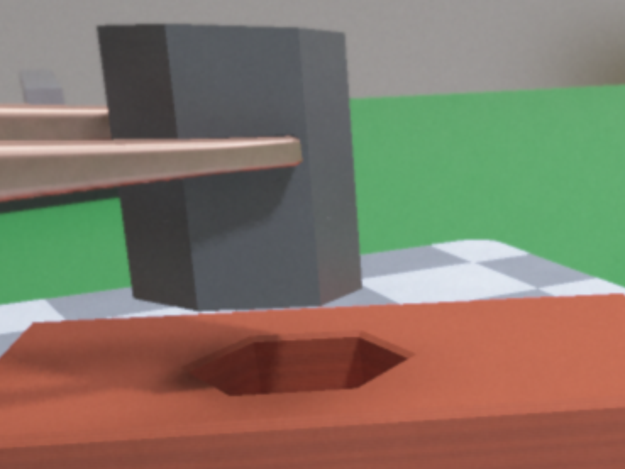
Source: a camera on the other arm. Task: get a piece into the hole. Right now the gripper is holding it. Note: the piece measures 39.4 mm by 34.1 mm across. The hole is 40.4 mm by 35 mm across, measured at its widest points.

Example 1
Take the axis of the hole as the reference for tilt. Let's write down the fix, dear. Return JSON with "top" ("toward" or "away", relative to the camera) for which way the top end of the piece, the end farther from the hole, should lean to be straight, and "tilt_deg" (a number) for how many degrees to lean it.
{"top": "toward", "tilt_deg": 5}

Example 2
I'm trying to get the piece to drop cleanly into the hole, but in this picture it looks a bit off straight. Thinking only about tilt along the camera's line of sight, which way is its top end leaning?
Away from the camera

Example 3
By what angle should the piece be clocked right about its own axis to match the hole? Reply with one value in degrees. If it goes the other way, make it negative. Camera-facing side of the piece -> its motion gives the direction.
-11

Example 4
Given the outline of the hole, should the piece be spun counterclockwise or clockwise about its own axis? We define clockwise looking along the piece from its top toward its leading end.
clockwise
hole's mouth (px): (300, 360)
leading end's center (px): (251, 293)
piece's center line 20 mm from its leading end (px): (239, 177)
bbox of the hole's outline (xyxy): [192, 332, 404, 393]
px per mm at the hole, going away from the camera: 1.6
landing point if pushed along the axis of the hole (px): (261, 365)
